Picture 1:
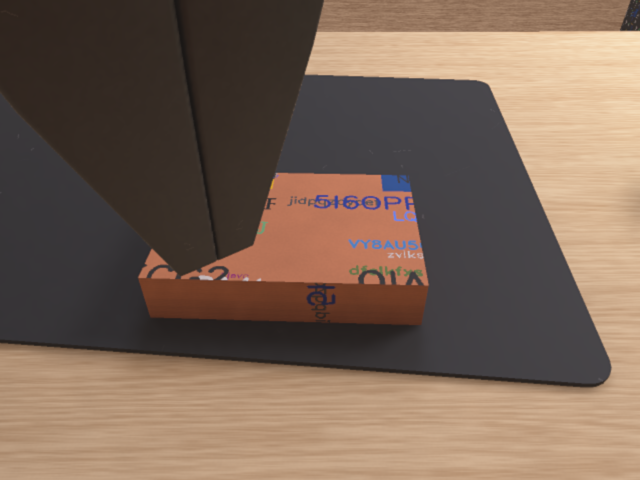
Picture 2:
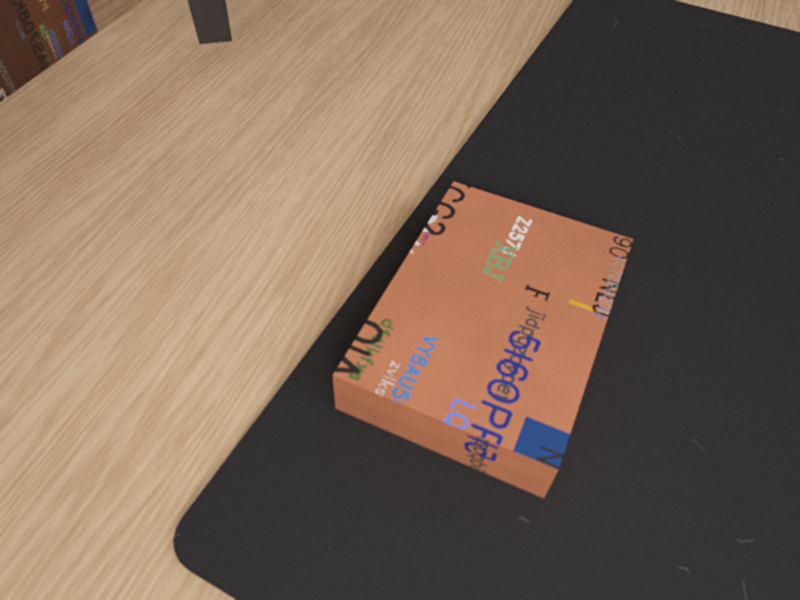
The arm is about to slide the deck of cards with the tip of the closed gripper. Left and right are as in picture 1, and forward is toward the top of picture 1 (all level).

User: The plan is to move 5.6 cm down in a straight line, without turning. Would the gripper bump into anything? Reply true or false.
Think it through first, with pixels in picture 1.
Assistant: Path of the gripper's tip: (206, 248) to (241, 438)
Height above the table: 8.6 cm to 3.0 cm
Nothing is in the way.
Answer: false
